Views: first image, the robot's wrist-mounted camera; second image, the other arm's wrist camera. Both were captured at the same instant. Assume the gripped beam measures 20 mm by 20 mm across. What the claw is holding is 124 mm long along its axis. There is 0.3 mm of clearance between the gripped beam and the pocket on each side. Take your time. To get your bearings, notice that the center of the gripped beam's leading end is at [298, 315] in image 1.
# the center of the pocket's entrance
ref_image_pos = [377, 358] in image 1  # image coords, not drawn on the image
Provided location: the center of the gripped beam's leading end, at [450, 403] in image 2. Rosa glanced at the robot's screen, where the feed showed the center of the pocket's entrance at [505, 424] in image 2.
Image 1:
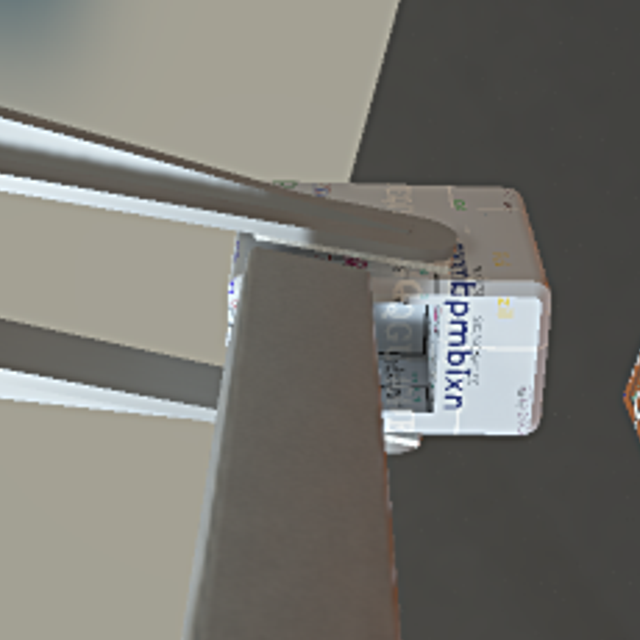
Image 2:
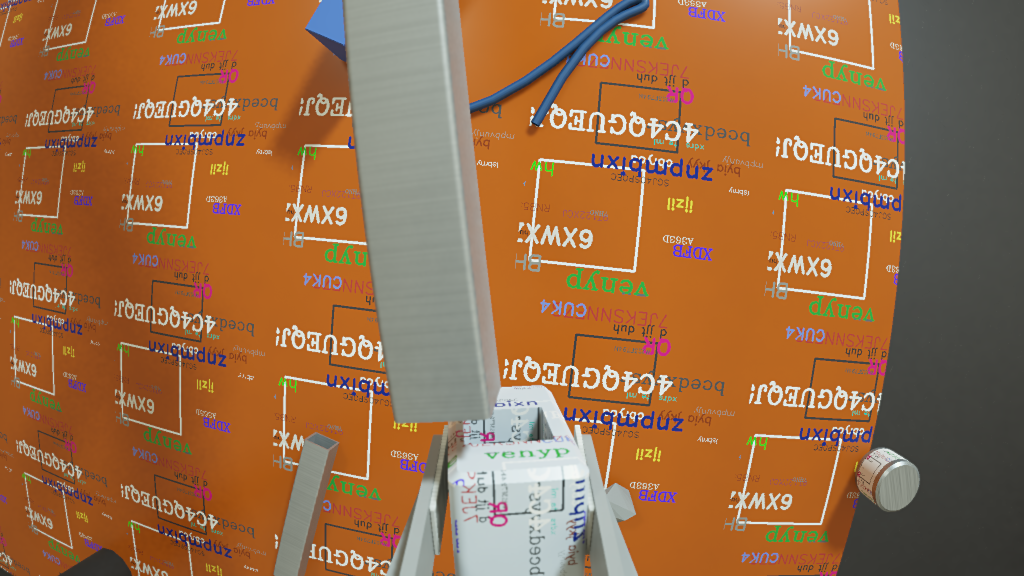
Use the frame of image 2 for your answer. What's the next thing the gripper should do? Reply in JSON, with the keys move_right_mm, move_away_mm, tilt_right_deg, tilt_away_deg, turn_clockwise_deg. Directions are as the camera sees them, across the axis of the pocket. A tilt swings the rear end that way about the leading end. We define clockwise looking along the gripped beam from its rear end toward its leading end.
{"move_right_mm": 12.4, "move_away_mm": 14.0, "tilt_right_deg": 5, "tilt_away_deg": 0, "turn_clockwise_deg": -11}
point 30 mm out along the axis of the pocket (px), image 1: [381, 444]
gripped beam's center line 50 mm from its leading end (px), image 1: [292, 444]
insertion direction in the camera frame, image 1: [0.04, -0.40, 0.92]
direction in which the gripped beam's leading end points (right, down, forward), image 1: [0.04, -0.31, 0.95]
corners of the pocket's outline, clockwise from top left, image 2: [462, 411], [541, 407], [555, 439], [464, 444]
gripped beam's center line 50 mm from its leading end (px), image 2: [419, 164]
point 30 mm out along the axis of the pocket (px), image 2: [503, 303]
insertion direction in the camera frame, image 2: [0.02, 0.98, 0.17]
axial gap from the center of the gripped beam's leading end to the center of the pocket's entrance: 11.5 mm
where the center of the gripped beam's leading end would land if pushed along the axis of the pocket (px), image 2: [452, 451]
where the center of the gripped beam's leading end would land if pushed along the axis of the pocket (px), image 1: [299, 287]

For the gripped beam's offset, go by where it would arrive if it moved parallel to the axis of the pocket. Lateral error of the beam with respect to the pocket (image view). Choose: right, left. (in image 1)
Left

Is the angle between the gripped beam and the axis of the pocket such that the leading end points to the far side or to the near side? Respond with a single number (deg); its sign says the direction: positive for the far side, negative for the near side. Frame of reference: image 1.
5

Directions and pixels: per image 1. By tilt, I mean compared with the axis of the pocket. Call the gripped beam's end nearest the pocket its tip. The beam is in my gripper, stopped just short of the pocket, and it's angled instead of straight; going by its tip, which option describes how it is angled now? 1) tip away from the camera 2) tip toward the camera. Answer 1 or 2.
1
